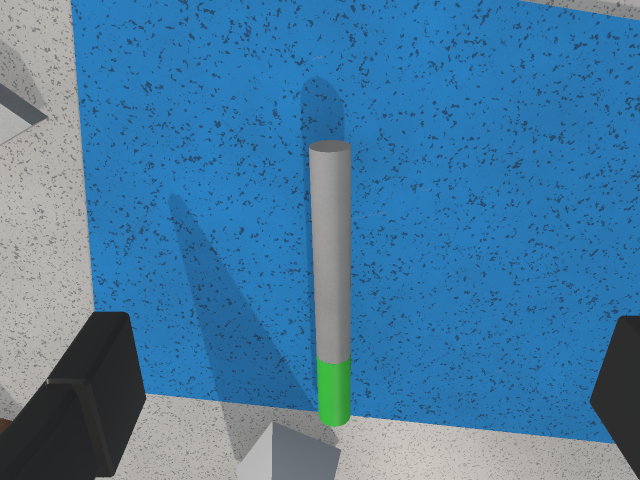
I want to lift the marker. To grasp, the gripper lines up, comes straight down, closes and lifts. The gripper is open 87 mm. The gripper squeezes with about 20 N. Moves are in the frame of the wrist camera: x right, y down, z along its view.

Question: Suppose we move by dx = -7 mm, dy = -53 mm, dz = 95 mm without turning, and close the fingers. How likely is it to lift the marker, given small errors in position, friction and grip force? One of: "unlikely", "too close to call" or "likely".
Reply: too close to call

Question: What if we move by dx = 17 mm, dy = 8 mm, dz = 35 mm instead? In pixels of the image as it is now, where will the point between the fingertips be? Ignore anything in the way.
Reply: (422, 357)

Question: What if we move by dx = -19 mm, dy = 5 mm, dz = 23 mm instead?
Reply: (279, 356)

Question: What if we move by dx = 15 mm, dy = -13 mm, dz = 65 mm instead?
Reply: (396, 270)
